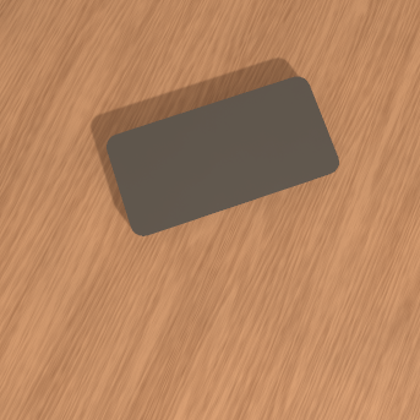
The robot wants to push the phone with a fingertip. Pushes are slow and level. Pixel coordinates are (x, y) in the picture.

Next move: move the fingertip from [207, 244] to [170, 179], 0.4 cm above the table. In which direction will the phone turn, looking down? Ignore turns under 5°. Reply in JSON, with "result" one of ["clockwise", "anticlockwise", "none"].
{"result": "clockwise"}
